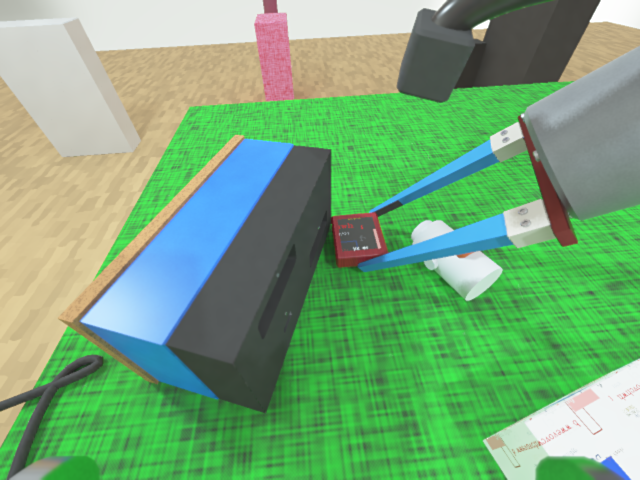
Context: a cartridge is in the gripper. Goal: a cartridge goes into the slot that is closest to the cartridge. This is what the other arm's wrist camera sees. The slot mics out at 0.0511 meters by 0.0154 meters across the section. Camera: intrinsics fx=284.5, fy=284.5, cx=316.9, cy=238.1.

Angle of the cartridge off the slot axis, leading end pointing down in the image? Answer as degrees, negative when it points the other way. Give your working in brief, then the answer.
Leading end at (333, 240)
30 mm back along its center line: (370, 237)
If it were straight, that would be at (370, 246)
The difference has a component of 9.3 px up in the image
At about 1.23 px/mm, that's 9.3 / 1.23 = 7.6 mm
Its rear end leans asin(7.6 / 30) = 15° that way, so its leading end points down in the image
Answer: +15
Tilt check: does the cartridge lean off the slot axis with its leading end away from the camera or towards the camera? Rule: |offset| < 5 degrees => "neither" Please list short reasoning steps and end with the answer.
If it were straight, the cartridge would be seen about 82° from end-on
It's seen about 93° from end-on
Its rear end leans 93 - 82 = 11° away from the camera, so its leading end points towards the camera
Answer: Towards
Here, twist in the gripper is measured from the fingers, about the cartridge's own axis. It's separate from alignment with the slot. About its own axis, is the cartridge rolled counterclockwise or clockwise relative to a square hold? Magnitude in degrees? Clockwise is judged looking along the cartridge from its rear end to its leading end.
5 degrees clockwise
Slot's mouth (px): (318, 237)
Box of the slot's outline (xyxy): [309, 208, 326, 269]
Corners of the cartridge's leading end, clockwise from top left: (330, 217), (336, 258), (336, 266), (331, 225)
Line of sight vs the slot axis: 79 degrees
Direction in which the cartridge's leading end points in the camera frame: [-1.00, 0.08, 0.01]
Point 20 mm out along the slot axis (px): (344, 241)
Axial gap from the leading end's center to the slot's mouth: 9.1 mm
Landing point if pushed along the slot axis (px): (322, 238)
